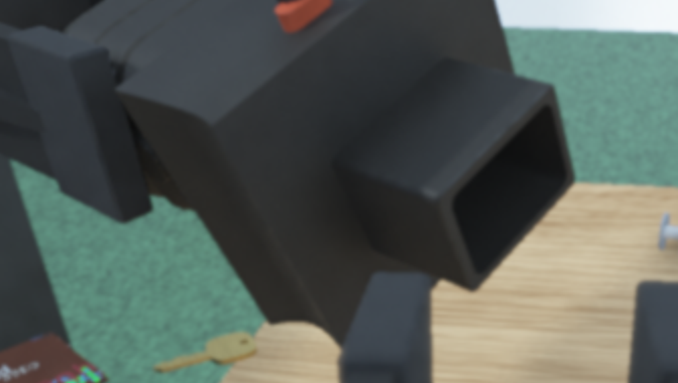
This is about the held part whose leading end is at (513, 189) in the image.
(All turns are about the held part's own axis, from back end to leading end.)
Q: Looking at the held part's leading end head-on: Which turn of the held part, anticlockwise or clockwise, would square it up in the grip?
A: clockwise
